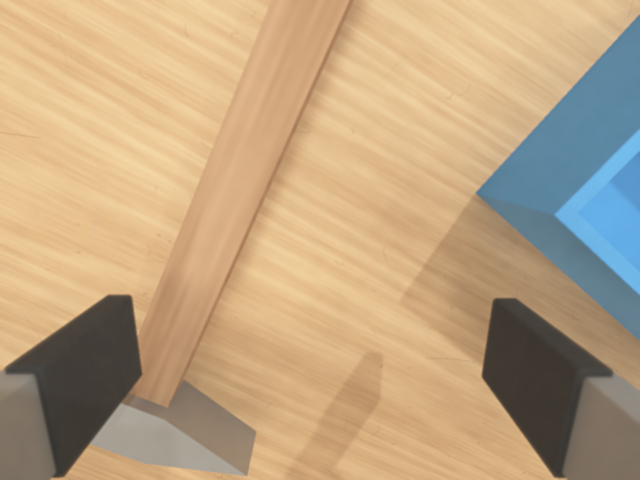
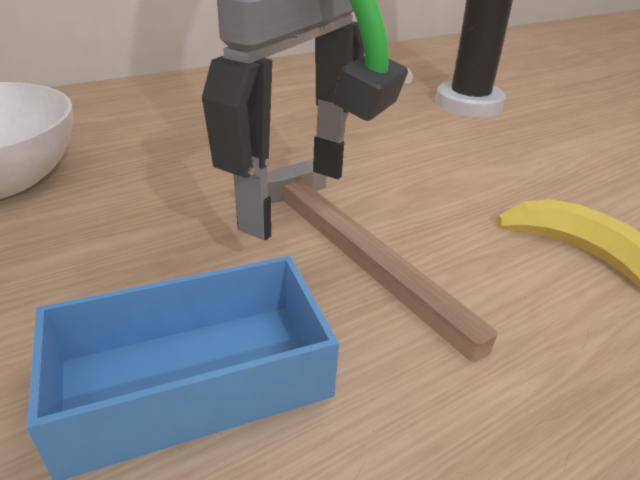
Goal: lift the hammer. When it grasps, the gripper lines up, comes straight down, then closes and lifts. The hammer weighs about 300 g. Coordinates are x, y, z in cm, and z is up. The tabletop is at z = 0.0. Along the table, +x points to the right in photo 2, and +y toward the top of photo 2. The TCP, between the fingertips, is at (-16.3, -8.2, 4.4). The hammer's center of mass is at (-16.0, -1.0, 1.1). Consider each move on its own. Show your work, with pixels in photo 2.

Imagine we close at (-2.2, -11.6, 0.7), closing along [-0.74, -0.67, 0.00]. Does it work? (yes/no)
Open fingertips: (440, 300) and (511, 249)
Their height above the table: 0.7 cm
Way in: a finger hits the hammer at (428, 282).
Answer: no

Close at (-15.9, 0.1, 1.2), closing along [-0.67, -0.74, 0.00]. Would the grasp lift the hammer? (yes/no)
Open fingertips: (264, 202) and (335, 167)
Their height above the table: 1.2 cm
Way in: clear.
The fingers overlap it by 1.0 cm from their tips.
Width at the pads: 5.6 cm
Once gripped, the pads press on it about 15° from head-on.
Weight: about 300 g
Center of mass: (299, 191), 1.2 cm horizontally from the middle of where it's gripped
The pads can hold that.
Answer: yes
